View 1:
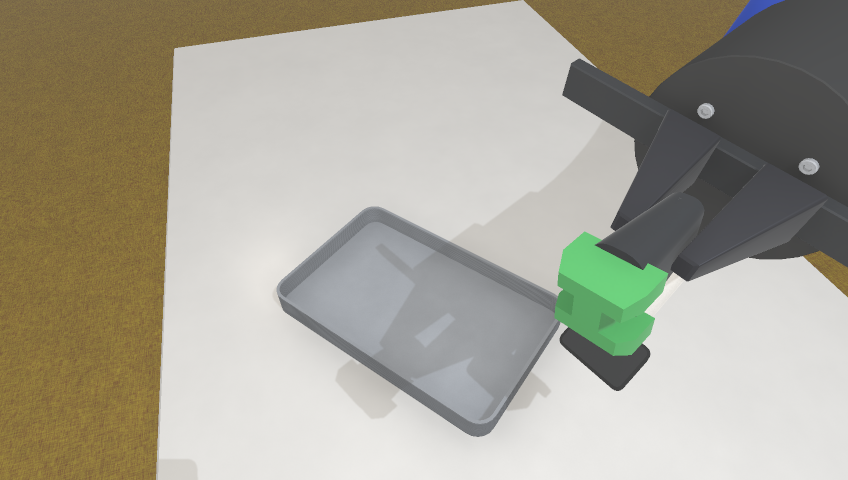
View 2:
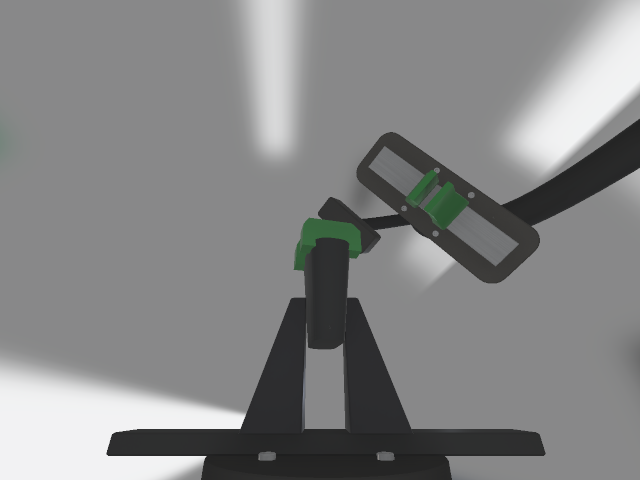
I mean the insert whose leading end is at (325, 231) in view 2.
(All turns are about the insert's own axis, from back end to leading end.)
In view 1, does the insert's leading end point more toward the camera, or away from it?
toward
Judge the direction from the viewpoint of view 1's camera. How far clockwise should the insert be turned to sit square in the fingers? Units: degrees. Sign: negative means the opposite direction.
13
